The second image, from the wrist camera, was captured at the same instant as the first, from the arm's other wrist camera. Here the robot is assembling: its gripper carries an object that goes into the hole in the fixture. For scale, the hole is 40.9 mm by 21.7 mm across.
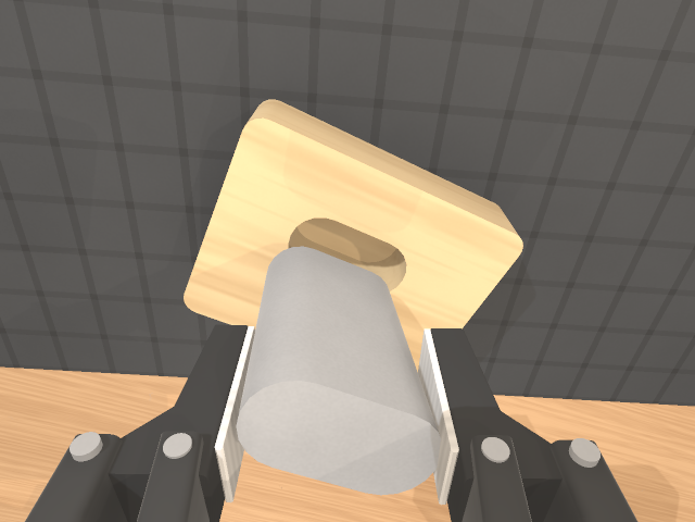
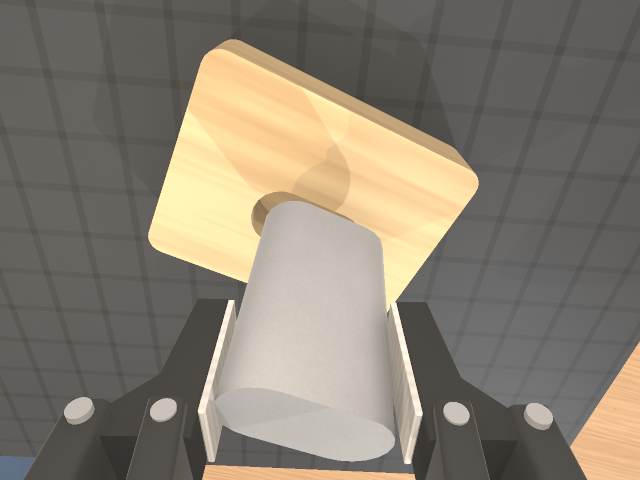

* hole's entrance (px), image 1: [348, 258]
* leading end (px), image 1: [329, 289]
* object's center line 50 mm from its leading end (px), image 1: [339, 396]
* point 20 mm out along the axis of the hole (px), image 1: [348, 294]
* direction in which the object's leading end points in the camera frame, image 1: [-0.08, -0.40, 0.91]
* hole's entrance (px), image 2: [307, 230]
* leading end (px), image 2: [324, 239]
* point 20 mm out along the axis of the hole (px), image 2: [305, 262]
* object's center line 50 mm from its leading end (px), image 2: [310, 374]
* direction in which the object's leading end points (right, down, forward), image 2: [0.07, -0.64, 0.77]
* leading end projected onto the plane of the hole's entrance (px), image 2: [323, 220]
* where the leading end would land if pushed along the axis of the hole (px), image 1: [330, 268]
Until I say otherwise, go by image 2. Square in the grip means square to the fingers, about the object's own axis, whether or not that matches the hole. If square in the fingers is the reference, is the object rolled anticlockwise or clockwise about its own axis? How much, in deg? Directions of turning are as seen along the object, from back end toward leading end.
clockwise, 24°
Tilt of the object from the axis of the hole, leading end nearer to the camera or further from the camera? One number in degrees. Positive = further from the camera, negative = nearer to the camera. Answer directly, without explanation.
-8
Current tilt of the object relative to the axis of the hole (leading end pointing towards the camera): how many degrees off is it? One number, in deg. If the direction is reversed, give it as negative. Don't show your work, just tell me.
8
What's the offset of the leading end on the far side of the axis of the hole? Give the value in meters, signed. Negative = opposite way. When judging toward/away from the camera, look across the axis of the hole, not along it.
-0.004
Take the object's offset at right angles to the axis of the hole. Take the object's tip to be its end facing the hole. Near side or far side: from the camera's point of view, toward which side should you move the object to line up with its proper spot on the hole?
Far side
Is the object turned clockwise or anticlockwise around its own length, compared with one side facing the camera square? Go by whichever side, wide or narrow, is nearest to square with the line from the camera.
clockwise
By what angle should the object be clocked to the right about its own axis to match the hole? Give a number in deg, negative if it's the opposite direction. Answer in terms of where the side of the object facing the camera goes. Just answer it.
0
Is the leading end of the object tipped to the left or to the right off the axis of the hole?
right
